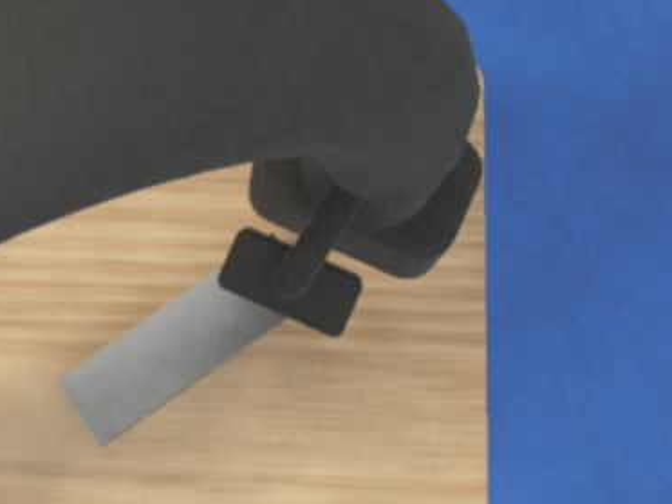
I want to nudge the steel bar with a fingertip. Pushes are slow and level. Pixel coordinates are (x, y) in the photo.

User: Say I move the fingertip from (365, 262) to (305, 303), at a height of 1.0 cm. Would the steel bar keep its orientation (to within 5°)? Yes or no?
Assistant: Yes
